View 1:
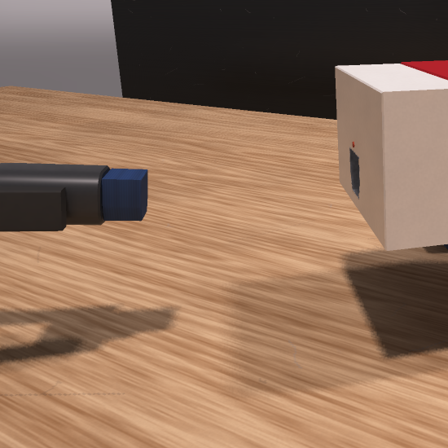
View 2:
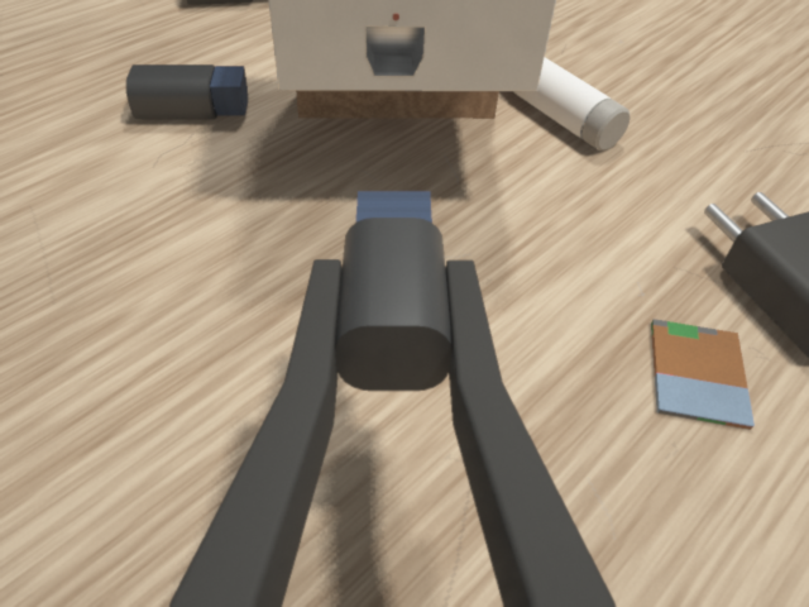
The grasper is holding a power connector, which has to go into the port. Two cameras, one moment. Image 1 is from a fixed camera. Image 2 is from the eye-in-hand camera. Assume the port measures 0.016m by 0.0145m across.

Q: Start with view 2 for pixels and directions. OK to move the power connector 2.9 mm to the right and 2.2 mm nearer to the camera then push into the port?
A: No. Tilt the power connector's tail end 6° further from the camera, pivoting on its tip. Then make that move, and push it straight in.
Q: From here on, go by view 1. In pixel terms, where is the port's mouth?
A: (354, 173)
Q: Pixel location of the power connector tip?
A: (144, 195)
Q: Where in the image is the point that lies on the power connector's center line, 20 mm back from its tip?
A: (75, 194)
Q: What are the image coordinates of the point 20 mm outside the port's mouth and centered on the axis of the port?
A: (295, 178)
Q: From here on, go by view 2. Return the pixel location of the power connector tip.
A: (393, 217)
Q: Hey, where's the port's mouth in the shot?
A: (394, 51)
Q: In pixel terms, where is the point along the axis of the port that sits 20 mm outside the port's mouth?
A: (397, 90)
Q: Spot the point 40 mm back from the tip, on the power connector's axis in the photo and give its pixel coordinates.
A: (393, 352)
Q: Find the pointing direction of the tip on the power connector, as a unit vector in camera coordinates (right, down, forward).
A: [0.00, -0.68, 0.73]
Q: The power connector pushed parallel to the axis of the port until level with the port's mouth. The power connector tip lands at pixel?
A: (385, 60)
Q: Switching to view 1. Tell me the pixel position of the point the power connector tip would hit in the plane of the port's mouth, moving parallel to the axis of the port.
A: (353, 178)
